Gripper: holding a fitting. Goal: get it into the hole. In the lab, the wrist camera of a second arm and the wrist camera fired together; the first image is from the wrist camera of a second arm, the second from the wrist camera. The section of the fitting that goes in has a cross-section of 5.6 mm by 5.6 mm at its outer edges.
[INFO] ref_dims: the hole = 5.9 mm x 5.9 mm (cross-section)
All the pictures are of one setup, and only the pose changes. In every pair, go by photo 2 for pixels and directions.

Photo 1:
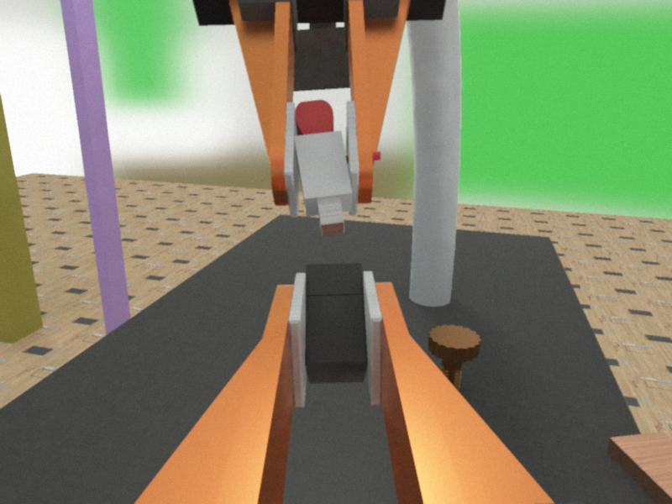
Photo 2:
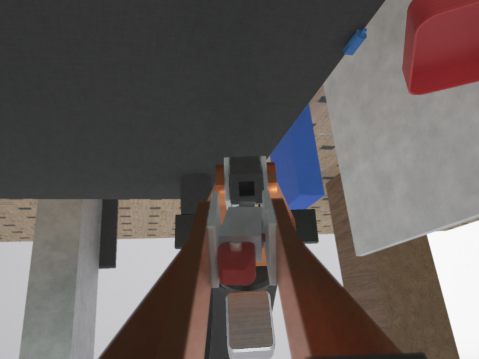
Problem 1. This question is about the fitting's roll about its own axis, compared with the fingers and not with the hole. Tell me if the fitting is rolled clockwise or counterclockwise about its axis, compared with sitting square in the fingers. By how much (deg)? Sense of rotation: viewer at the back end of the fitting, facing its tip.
0°
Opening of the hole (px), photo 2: (246, 189)

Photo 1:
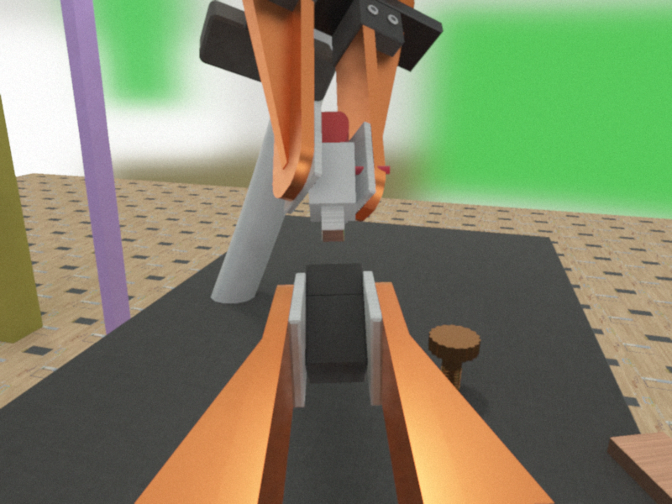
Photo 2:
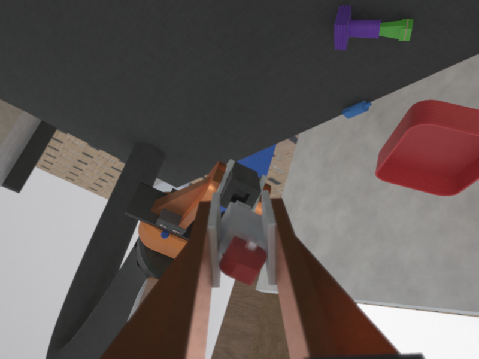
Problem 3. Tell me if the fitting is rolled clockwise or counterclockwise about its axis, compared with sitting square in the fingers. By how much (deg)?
29° clockwise
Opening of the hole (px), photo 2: (239, 198)

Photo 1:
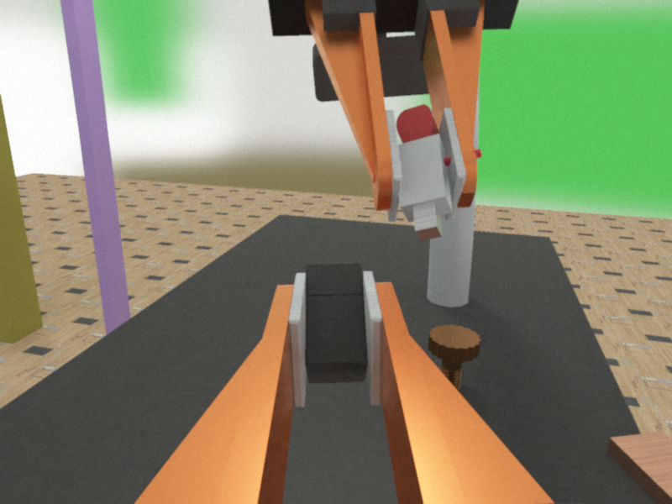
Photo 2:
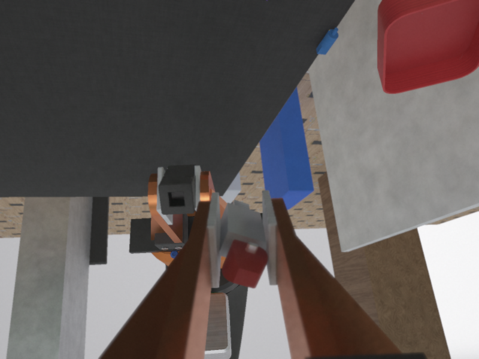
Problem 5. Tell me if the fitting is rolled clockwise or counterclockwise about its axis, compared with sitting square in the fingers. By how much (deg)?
23° clockwise
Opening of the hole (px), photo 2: (176, 199)

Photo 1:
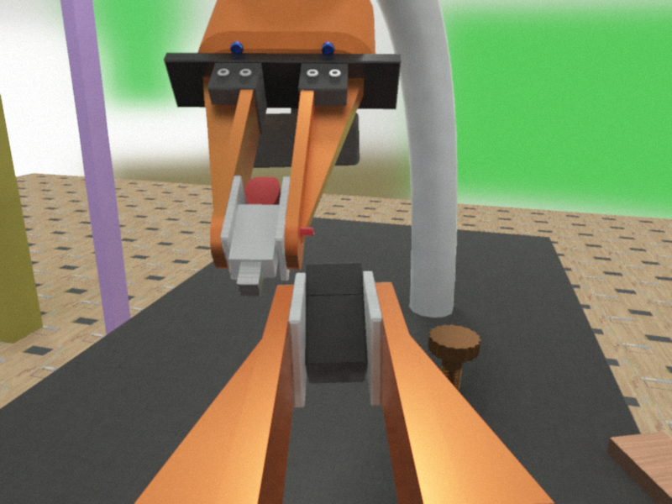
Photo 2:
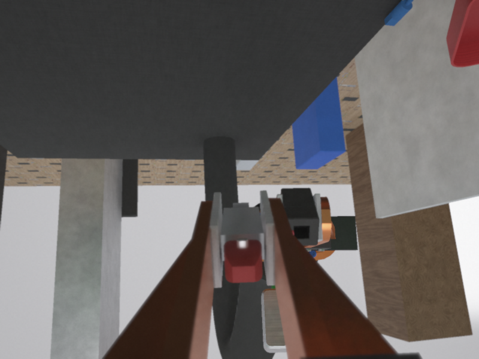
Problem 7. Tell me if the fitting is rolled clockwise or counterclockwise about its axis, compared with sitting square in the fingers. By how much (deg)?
0°
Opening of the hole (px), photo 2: (301, 232)

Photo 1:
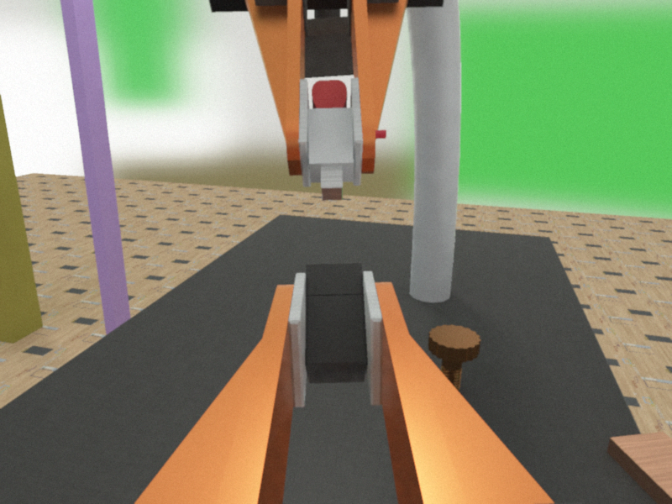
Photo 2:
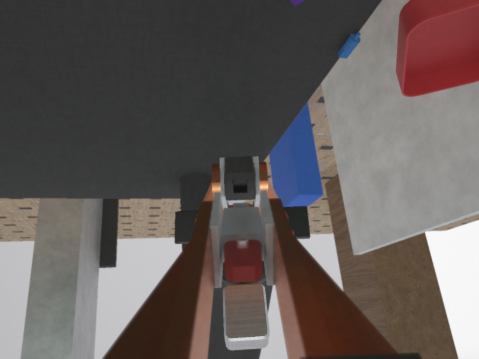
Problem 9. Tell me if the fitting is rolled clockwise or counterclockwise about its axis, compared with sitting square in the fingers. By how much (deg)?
0°
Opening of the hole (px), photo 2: (240, 186)
